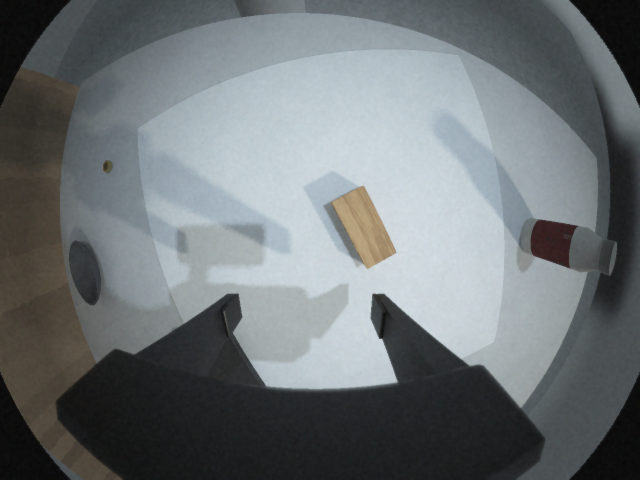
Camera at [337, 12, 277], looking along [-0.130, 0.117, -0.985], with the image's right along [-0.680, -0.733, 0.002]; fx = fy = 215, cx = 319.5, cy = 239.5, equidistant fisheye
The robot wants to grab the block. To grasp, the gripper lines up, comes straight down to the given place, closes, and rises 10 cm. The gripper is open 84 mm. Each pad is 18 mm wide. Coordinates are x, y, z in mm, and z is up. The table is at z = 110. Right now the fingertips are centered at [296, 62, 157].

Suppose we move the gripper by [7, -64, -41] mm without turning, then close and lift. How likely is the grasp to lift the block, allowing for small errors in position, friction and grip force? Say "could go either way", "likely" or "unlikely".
likely
